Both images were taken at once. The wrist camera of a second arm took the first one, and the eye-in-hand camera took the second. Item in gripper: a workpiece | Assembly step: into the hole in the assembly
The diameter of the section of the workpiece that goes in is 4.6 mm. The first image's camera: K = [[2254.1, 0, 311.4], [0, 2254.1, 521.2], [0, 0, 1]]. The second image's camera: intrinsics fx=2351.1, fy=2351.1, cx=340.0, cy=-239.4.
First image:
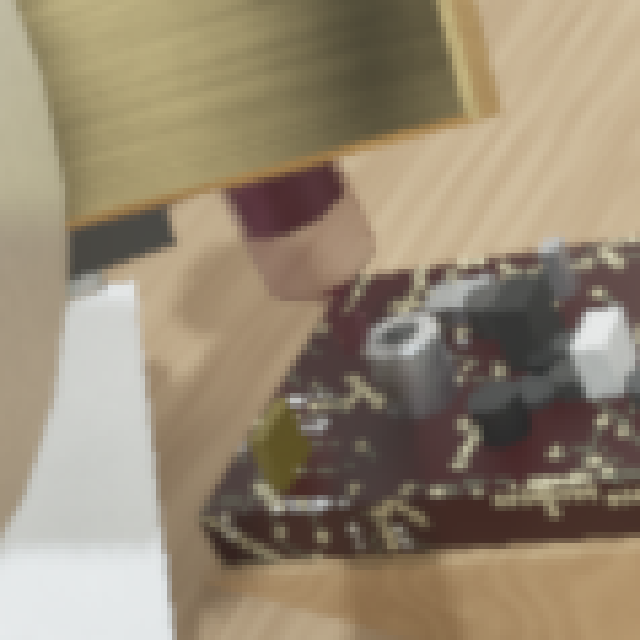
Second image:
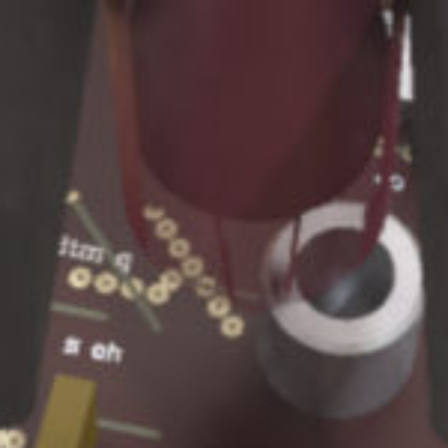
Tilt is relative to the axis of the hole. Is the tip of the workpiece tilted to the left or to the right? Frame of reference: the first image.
The tip is tilted to the right.
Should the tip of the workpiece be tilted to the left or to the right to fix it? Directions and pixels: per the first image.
The tip should be tilted to the left.
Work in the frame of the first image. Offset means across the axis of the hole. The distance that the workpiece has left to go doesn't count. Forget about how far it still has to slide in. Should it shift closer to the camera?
Yes
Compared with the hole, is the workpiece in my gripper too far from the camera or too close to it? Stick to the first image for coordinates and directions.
It's too far from the camera.
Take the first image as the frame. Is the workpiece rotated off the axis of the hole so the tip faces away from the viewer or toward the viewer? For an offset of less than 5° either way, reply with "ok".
ok
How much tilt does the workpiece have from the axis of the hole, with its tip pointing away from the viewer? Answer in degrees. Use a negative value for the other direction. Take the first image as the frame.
-1
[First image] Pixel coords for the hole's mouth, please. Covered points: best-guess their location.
x=398, y=333
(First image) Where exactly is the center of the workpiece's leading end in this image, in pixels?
x=359, y=345
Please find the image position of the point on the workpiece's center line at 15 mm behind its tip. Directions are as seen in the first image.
x=307, y=236
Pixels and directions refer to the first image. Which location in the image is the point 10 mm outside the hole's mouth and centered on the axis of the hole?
x=367, y=261
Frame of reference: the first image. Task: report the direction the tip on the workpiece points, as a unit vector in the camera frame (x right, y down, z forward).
[0.39, 0.77, 0.50]
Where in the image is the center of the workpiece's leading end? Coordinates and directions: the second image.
x=259, y=282
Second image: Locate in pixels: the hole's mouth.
x=345, y=272
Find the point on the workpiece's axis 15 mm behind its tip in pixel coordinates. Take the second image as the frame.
x=257, y=145
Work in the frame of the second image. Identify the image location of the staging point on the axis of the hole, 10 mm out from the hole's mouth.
x=356, y=185
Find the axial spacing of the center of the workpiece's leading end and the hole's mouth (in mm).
0.2 mm
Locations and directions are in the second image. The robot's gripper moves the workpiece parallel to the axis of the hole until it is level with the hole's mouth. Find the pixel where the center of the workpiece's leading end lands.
x=258, y=284
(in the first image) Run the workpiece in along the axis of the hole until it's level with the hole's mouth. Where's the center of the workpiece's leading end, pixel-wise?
x=359, y=346
